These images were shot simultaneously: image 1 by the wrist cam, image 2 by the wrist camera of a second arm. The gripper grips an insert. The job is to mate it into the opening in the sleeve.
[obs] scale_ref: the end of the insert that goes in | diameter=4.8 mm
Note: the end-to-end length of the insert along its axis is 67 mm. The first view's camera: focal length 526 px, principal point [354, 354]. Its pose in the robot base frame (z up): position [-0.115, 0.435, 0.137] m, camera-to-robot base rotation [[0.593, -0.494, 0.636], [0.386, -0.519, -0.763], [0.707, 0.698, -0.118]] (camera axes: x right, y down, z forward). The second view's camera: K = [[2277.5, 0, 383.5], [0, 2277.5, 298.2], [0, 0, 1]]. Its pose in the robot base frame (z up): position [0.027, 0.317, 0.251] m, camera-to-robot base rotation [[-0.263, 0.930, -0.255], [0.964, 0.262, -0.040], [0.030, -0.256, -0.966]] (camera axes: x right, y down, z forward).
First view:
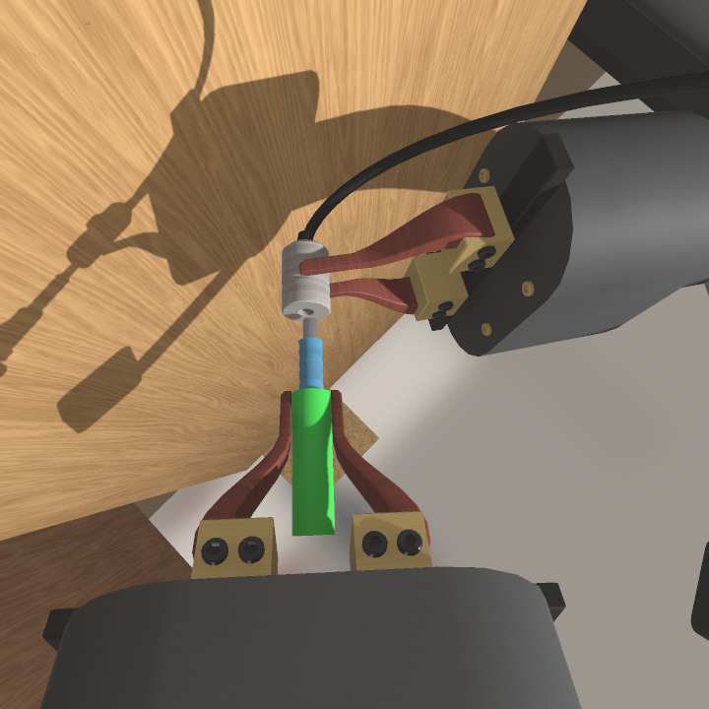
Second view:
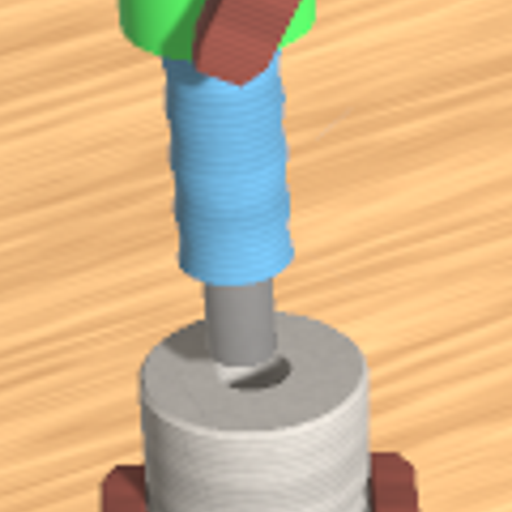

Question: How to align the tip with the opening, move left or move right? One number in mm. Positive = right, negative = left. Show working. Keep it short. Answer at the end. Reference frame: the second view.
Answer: Tip at [242, 349], opening at [253, 368]
Gap along the axis ≈ 2.5 mm
Pushed straight in, it lands at [244, 379]
Its miss has a component of 9.5 px left
Scale that way ≈ 14.39 px/mm
Offset = 9.5 / 14.39 = 0.7 mm
Final answer: 0.7

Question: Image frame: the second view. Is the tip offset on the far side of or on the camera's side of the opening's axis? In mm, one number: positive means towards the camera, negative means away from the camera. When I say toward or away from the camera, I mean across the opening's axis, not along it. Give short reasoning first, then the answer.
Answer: The second view: tip at [242, 349], opening at [253, 368]
The first view: tip at [310, 320], opening at [306, 312]
Let g be the gap along the axis, d the offset away from the second view's camera, and s the offset to the right in the second view
s ≈ -0.7 mm
In the second view it looks 1.3 mm out along the axis: 0.83 g + 0.55 d = 1.3
In the first view it looks 1.3 mm across the axis (right is positive): -1.0 d + 0.08 s = 1.3
Solving: g = 2.5 mm, d = -1.4 mm
Final answer: 1.4
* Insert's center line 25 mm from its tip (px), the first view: [311, 393]
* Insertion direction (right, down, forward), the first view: [-0.04, -0.94, 0.34]
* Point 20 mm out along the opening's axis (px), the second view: [241, 113]
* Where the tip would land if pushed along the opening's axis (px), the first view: [310, 313]
